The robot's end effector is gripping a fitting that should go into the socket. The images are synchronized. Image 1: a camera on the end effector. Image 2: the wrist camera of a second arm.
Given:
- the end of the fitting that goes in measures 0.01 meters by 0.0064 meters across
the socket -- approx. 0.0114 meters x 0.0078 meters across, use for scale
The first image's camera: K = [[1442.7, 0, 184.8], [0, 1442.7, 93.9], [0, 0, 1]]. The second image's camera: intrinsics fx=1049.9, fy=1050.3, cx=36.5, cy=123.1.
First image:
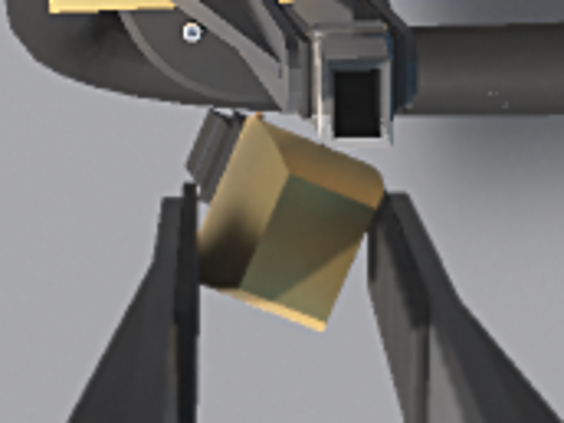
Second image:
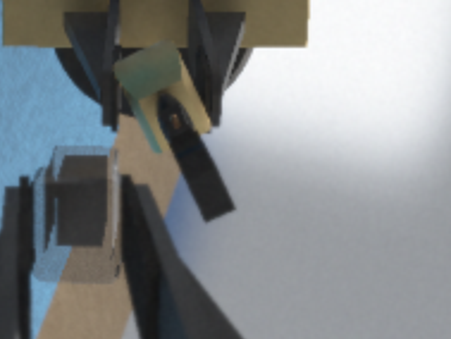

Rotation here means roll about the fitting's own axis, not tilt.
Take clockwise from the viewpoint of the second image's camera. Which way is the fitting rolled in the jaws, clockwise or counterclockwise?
Counterclockwise
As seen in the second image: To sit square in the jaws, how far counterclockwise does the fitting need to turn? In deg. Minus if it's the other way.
-25
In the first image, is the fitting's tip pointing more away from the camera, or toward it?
Away
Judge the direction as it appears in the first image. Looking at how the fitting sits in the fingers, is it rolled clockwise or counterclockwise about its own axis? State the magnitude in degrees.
Clockwise, 25°
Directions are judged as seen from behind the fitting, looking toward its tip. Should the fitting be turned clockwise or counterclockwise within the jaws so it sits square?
Counterclockwise
